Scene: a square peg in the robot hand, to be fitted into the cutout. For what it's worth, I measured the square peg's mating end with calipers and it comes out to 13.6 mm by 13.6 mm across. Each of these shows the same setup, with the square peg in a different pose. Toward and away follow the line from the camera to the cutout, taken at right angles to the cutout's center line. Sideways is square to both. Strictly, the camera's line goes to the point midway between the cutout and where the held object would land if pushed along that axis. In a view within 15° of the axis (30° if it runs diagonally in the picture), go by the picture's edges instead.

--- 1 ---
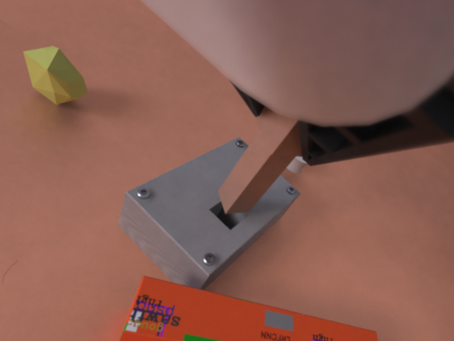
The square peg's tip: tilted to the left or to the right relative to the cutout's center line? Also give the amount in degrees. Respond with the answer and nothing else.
left, 4°
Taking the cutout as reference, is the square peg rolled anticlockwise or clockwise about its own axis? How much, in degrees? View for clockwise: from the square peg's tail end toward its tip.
clockwise, 29°
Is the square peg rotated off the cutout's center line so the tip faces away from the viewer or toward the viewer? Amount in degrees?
away, 1°
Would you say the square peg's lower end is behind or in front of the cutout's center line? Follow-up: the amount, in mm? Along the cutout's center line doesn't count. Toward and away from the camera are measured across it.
behind, 1.7 mm
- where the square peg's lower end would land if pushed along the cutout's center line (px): (228, 209)

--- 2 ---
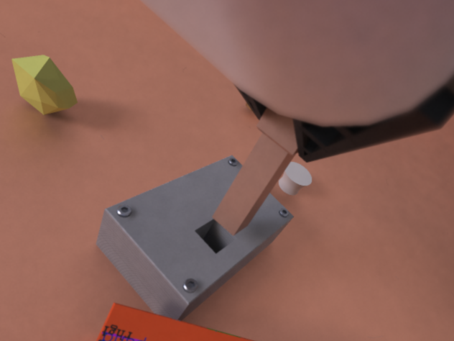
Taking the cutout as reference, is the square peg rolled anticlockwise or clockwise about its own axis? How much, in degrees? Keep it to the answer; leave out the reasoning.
anticlockwise, 3°
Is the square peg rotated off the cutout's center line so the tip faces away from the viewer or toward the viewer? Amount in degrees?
toward, 13°
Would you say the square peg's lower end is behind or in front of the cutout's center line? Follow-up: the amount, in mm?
behind, 2.4 mm
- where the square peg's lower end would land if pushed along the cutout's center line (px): (222, 233)

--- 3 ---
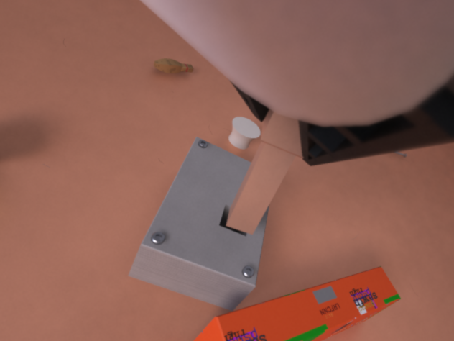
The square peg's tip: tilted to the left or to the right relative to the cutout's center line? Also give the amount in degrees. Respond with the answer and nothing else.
right, 6°
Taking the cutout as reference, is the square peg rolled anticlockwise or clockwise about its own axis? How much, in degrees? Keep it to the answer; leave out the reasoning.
anticlockwise, 1°
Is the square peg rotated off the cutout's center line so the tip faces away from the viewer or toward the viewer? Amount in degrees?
toward, 7°
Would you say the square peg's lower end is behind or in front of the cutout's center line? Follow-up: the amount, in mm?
in front, 9.3 mm
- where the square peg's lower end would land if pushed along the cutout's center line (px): (232, 233)

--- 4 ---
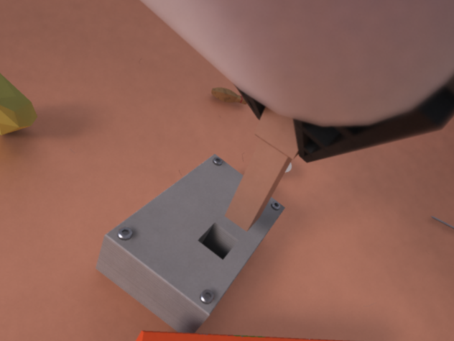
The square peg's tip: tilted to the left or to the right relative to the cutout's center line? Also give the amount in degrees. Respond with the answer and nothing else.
right, 5°
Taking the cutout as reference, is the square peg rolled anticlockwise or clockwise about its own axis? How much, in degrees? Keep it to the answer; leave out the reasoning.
clockwise, 2°
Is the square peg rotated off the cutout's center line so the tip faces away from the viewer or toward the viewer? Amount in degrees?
toward, 3°
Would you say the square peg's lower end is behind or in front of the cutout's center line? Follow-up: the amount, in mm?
behind, 11.0 mm
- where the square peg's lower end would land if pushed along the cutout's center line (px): (233, 229)

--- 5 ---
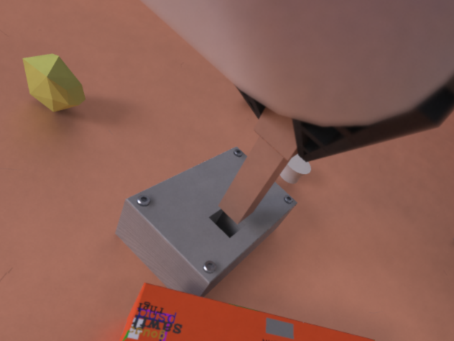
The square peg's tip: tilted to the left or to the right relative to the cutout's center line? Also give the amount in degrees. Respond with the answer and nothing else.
0°
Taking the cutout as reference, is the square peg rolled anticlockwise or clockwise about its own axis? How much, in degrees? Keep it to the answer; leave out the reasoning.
0°
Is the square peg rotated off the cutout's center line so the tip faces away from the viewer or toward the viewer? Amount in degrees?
0°
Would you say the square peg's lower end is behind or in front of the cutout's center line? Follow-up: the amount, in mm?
0.0 mm
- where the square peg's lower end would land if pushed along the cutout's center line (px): (228, 220)

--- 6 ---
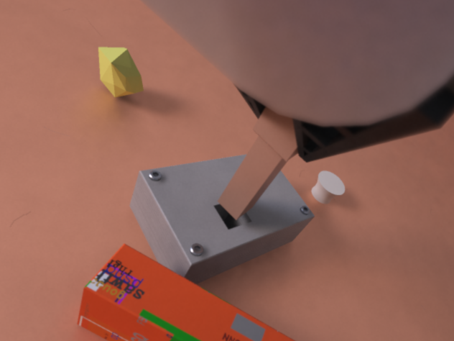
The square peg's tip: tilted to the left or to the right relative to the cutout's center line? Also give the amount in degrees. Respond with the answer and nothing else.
left, 2°
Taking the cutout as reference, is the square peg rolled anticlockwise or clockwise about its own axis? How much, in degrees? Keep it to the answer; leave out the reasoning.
anticlockwise, 17°
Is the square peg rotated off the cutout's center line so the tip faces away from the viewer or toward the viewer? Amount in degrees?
away, 2°
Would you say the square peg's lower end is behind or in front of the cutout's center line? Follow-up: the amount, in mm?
behind, 1.6 mm
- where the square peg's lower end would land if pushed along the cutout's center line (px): (231, 210)

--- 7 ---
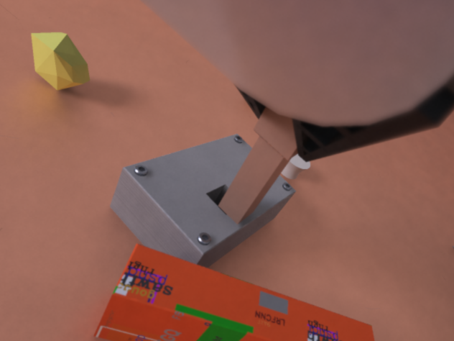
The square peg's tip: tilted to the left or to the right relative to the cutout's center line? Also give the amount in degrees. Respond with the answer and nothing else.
right, 1°
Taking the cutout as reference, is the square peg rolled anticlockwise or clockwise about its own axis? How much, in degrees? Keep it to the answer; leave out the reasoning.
anticlockwise, 3°
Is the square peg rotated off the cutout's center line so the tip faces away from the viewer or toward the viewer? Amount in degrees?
away, 3°
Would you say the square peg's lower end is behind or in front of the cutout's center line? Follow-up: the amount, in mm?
in front, 4.4 mm
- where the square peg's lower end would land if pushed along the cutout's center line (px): (234, 211)

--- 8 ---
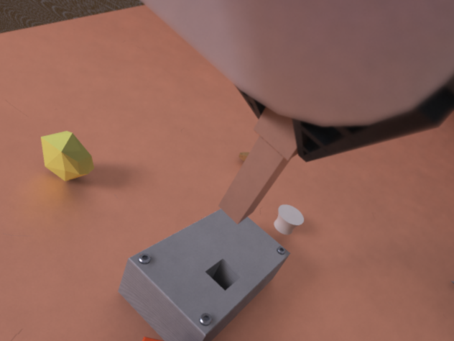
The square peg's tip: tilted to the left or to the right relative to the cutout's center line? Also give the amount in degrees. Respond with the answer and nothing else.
left, 5°
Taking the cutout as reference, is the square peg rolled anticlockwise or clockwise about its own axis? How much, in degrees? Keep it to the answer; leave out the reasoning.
anticlockwise, 3°
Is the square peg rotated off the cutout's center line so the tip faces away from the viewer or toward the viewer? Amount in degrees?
away, 7°
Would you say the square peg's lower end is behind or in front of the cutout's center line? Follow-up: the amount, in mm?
behind, 4.3 mm
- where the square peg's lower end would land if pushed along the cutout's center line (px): (209, 260)
